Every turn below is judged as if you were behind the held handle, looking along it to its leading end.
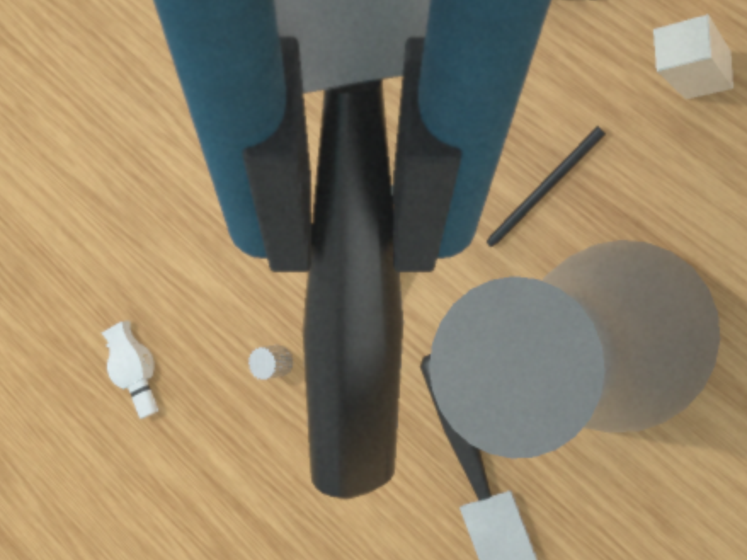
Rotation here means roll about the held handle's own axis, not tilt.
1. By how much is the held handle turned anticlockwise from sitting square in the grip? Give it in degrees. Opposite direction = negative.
+20
